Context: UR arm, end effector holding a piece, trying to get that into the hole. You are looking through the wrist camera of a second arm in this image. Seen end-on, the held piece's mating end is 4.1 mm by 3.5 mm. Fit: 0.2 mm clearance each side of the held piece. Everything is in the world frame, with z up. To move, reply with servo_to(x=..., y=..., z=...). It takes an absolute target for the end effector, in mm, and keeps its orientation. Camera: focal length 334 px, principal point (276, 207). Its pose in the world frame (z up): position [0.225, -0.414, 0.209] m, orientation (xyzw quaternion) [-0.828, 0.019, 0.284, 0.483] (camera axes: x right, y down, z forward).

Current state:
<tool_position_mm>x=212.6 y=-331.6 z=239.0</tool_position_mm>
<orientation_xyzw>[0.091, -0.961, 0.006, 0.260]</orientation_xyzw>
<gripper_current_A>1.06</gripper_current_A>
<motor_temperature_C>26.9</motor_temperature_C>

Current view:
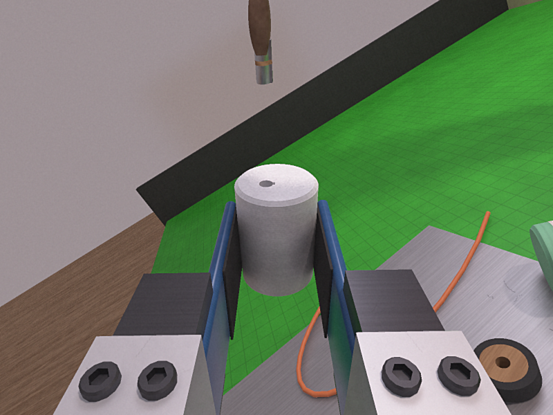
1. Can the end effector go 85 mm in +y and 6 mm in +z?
servo_to(x=212.6, y=-246.6, z=245.0)

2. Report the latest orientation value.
[0.091, -0.961, 0.006, 0.260]
